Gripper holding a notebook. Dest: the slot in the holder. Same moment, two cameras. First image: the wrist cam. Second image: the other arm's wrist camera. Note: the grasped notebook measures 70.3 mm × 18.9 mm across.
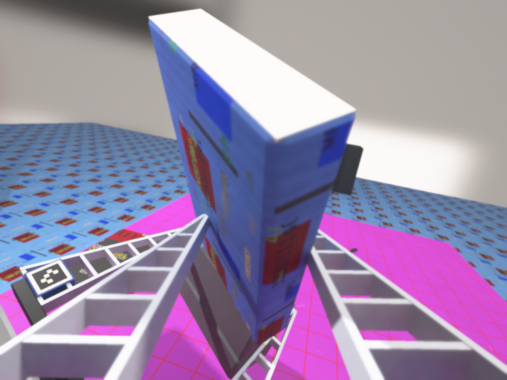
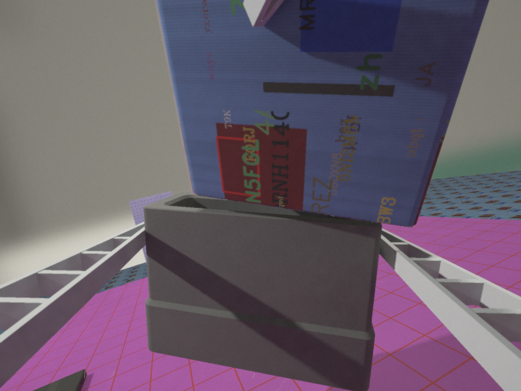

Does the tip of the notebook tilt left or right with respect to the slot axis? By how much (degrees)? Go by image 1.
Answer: right, 11°

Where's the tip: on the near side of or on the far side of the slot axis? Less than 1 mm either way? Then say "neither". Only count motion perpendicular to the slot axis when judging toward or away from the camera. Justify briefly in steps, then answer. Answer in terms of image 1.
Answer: Image 1: tip at [239, 278], slot at [236, 261]
Image 2: tip at [297, 195], slot at [261, 205]
Let g be the gap along the axis, d the offset away from image 1's camera, and s the offset to the right in image 1
s ≈ 5.2 mm
In image 1 it looks -7.9 mm out along the axis: 0.68 g + 0.73 d - 0.02 s = -7.9
In image 2 it looks 3.5 mm out along the axis: 0.97 g + 0.21 d + 0.1 s = 3.5
Solving: g = 6.7 mm, d = -17.0 mm
Answer: near side

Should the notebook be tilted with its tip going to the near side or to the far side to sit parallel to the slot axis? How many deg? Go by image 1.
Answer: near side, 18°

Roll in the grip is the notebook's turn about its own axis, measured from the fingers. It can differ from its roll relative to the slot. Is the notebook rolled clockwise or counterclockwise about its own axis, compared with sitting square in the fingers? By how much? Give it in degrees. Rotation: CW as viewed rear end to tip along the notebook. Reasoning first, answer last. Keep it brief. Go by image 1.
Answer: Across its tip, its midline runs from [226, 285] to [252, 271]
Square in the fingers, that would run from [224, 277] to [254, 278]
So it's rolled about 31° counterclockwise
Answer: counterclockwise, 31°

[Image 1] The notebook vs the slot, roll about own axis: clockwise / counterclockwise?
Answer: clockwise
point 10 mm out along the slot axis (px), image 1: [241, 250]
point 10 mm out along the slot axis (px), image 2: [261, 179]
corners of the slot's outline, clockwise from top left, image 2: [163, 204], [187, 194], [354, 205], [361, 219]
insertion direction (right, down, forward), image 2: [-0.02, 0.98, 0.20]
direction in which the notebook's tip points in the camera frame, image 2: [0.04, 0.85, 0.53]
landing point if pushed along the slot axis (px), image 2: [296, 215]
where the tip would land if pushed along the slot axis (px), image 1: [236, 285]
